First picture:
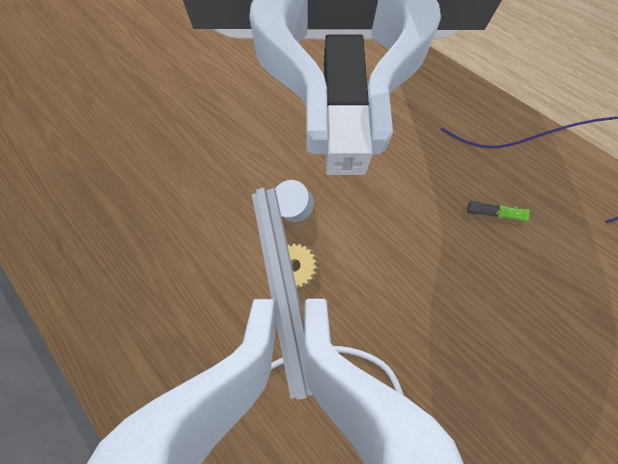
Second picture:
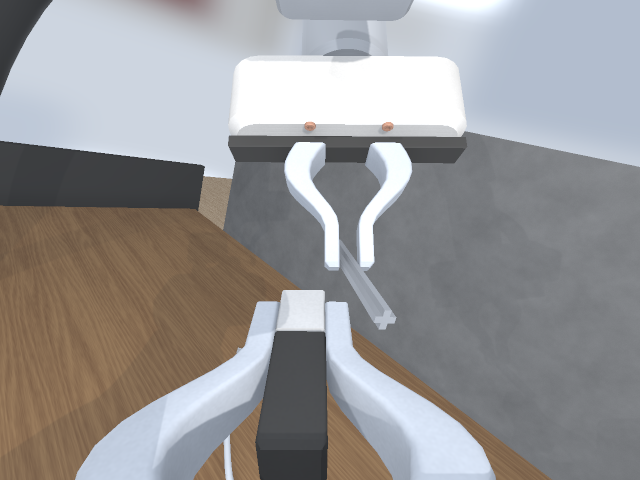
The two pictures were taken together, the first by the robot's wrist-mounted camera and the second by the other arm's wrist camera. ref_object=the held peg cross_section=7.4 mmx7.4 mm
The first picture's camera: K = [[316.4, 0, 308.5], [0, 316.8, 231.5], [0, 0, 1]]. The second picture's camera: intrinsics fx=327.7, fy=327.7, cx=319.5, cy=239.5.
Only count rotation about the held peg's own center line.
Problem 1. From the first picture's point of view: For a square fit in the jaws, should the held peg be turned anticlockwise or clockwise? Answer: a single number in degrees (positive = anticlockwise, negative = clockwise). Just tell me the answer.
-12

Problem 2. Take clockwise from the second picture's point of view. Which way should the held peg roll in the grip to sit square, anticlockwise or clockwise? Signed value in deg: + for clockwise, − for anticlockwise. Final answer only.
-12

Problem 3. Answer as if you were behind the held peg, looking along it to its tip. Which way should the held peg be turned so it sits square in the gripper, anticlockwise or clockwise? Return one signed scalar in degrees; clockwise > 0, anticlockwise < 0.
12
